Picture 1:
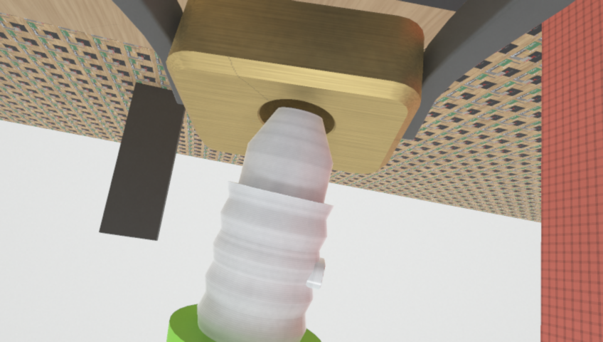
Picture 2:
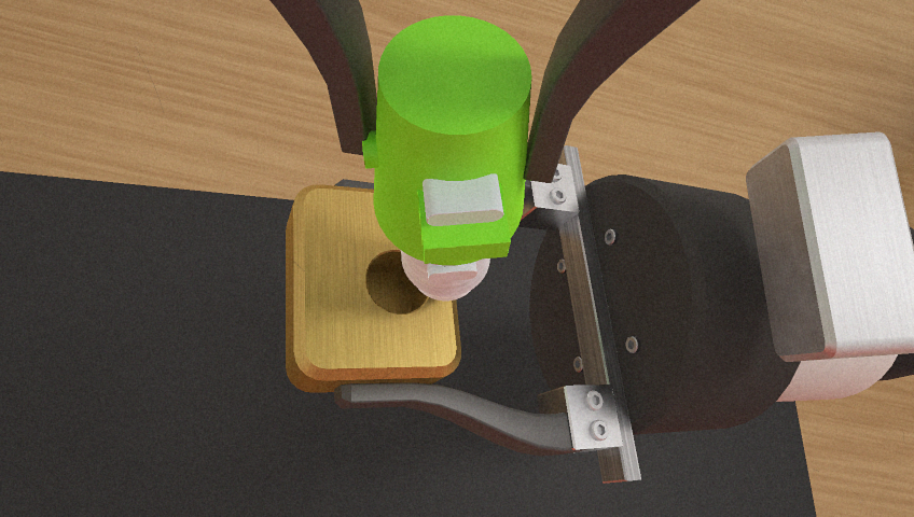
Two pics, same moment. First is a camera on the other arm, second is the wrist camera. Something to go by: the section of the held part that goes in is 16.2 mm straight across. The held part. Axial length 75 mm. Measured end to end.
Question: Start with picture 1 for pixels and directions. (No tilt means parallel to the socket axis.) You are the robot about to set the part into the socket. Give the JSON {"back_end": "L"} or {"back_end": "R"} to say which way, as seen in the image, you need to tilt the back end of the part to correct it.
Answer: {"back_end": "R"}
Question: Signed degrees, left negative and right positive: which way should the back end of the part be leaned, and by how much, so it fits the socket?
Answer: +2.8°
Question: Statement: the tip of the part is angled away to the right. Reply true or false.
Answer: true
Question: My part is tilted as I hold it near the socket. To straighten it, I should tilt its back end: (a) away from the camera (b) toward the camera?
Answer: b
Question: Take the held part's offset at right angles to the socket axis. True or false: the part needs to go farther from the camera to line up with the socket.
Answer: True
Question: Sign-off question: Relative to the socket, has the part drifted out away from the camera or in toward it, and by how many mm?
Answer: In toward the camera, 10.5 mm
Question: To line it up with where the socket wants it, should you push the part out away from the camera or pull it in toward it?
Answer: Push out
